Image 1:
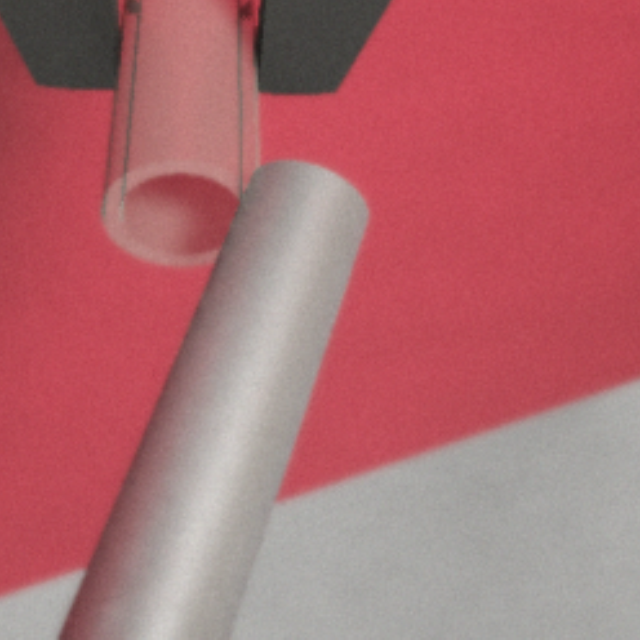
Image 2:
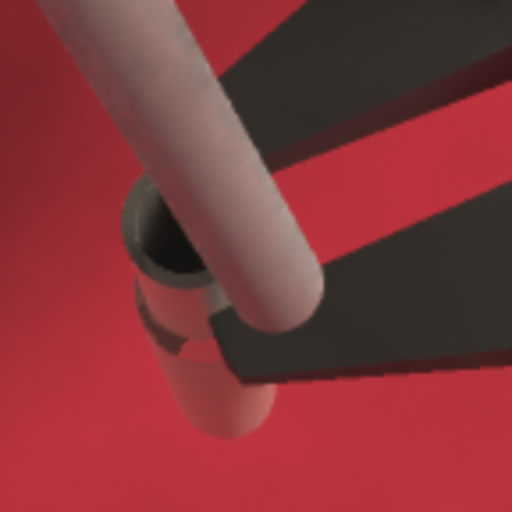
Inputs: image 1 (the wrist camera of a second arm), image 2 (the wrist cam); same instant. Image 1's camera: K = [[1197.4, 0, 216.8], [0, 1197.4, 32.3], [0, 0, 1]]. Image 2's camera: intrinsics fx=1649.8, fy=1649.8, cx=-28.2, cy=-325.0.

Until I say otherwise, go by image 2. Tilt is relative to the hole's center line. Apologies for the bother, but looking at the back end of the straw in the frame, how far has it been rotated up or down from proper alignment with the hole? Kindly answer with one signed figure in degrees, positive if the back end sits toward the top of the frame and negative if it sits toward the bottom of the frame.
+15°

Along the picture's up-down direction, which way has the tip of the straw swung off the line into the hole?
Downward

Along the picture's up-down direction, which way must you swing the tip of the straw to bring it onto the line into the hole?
Upward

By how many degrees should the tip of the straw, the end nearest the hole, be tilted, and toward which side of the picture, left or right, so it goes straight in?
14° to the left

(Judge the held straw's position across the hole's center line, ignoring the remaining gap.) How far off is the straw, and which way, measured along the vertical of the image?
7.8 mm toward the bottom

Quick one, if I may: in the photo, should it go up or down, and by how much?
Up, 7.8 mm

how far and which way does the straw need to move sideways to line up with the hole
9.7 mm left

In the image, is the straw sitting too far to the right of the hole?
Yes
